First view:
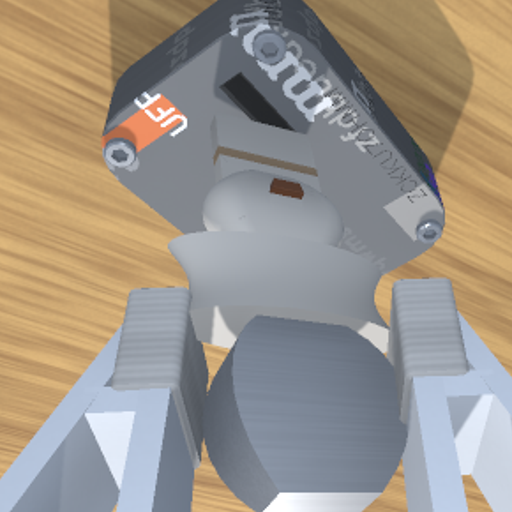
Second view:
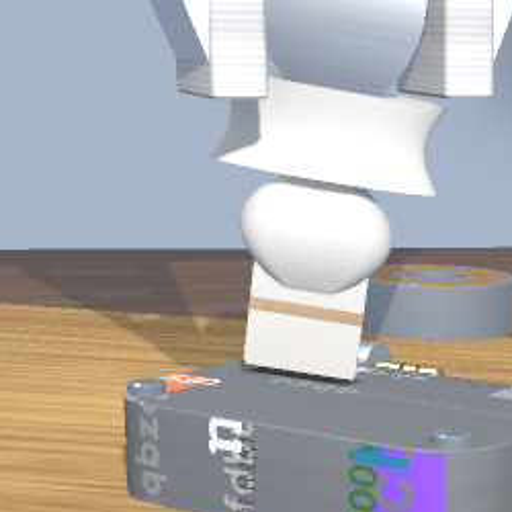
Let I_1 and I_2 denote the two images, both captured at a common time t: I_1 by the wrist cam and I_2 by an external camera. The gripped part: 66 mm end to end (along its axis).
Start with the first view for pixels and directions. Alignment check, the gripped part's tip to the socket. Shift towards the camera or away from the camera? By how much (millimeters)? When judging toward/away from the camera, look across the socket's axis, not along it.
Towards, 1.3 mm
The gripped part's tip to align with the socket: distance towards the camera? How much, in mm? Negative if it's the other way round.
+1.3
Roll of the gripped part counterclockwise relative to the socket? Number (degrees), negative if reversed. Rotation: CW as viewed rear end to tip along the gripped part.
+30
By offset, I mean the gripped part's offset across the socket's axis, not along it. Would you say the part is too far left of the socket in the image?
Yes
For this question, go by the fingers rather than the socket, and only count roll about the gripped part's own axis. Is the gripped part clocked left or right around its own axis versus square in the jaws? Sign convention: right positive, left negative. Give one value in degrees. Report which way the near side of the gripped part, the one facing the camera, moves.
+25
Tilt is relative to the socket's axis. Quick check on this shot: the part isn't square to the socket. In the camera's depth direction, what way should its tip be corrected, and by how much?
Away from the camera, 6°
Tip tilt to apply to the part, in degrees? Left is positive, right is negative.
-5°
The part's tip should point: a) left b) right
b
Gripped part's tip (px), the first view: (260, 129)
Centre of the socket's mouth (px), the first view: (266, 118)
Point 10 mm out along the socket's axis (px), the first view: (267, 153)
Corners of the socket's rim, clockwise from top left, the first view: (223, 87), (240, 76), (306, 146), (290, 156)
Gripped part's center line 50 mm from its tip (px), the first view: (302, 385)
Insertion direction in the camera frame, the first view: [-0.12, -0.70, 0.70]
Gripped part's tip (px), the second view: (300, 369)
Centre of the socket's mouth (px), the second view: (304, 375)
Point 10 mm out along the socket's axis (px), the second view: (304, 310)
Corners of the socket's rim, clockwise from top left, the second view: (251, 370), (265, 366), (359, 381), (346, 384)
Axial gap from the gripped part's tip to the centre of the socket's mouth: 1.3 mm
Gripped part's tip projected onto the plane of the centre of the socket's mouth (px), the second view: (300, 377)
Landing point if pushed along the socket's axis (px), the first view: (260, 124)
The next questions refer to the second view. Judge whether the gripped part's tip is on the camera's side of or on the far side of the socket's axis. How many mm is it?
Camera's side, 1.6 mm
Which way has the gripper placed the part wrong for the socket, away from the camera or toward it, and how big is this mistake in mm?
Toward the camera, 1.6 mm.
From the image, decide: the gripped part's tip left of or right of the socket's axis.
Left
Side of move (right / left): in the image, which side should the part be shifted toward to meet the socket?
Right
